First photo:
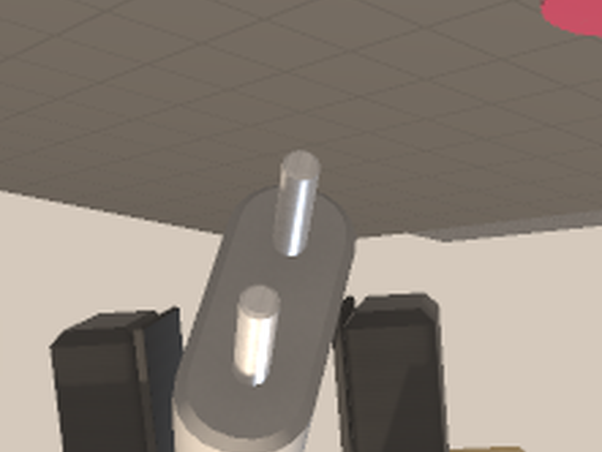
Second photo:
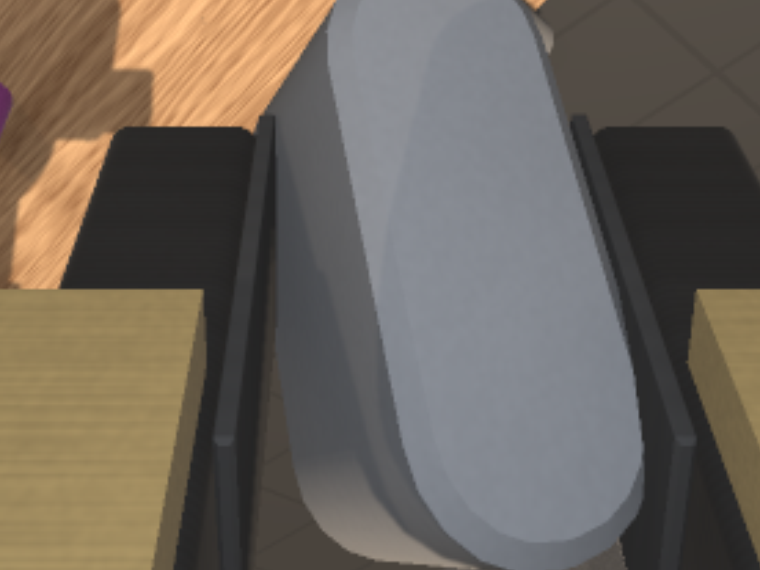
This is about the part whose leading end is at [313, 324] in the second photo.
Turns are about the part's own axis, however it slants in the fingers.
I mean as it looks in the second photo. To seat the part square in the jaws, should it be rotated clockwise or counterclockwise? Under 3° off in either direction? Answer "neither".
Clockwise
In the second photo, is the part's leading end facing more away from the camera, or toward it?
Away
